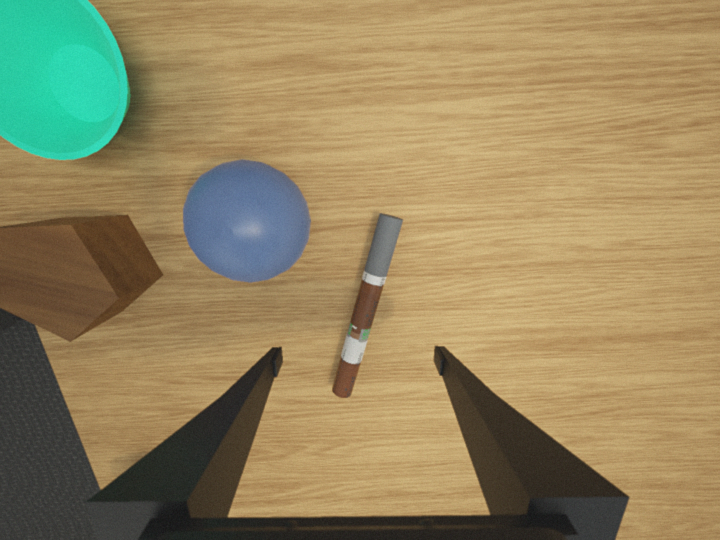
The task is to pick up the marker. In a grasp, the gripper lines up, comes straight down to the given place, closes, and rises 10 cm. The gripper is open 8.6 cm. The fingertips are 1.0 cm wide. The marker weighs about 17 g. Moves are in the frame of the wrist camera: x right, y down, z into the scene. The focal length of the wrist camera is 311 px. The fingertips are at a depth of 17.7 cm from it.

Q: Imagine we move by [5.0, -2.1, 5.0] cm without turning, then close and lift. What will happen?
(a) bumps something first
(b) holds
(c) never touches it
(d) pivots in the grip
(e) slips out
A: a
